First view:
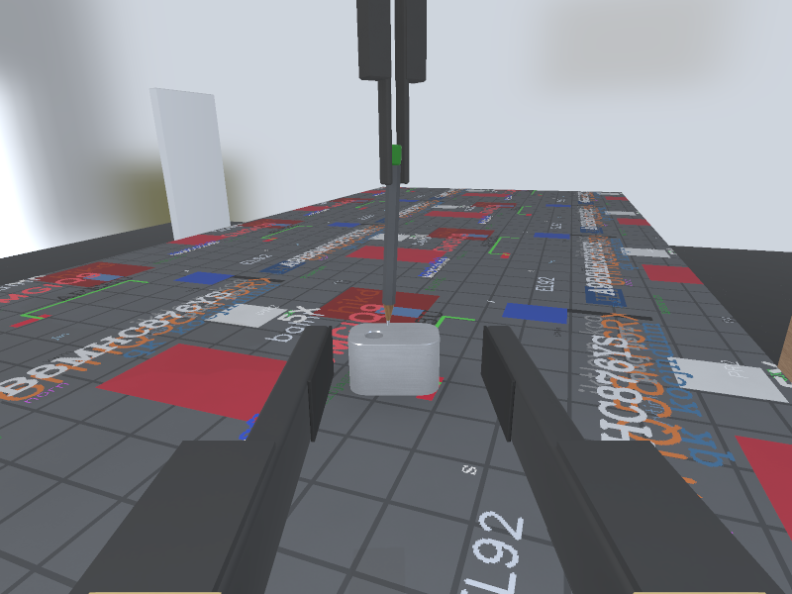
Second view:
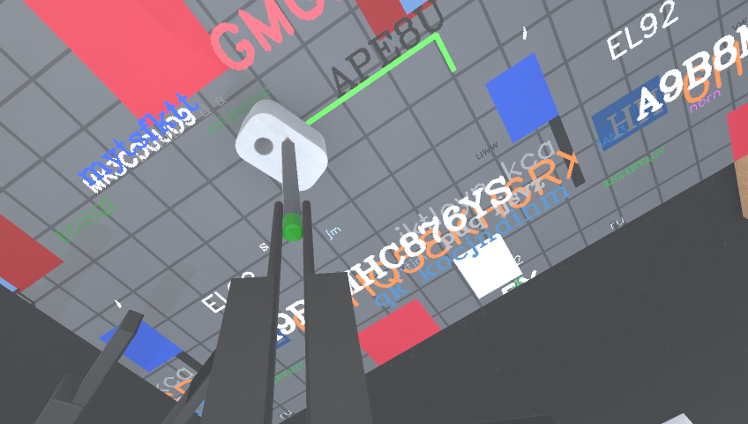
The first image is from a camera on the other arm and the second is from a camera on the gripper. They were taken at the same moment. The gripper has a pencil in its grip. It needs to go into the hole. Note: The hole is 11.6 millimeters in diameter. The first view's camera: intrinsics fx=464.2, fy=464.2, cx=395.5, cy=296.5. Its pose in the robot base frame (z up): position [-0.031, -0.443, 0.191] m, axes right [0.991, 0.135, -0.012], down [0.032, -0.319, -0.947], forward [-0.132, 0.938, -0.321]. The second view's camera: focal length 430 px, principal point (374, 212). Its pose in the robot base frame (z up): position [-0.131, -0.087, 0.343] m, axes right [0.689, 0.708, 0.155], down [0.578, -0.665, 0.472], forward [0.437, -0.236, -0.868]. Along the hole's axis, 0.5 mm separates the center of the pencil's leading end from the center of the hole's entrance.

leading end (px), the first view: (388, 325)
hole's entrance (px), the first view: (374, 334)
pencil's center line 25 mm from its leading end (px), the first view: (389, 289)
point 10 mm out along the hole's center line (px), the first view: (373, 320)
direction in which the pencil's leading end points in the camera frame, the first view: [-0.04, 0.95, 0.32]
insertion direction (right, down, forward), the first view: [0.01, 0.95, 0.32]
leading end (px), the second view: (287, 136)
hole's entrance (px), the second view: (263, 146)
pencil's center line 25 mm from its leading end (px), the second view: (288, 151)
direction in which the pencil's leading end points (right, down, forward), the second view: [-0.19, -0.50, 0.85]
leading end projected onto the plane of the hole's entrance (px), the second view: (287, 136)
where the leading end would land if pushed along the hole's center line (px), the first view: (388, 326)

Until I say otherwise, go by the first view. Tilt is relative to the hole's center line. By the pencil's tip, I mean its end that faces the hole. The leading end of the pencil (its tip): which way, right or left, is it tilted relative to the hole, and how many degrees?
Left, 3°

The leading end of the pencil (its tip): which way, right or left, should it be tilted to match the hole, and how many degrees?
Right, 3°

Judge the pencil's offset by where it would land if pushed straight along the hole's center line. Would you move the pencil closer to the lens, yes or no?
Yes

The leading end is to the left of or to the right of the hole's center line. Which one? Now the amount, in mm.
right, 9.1 mm
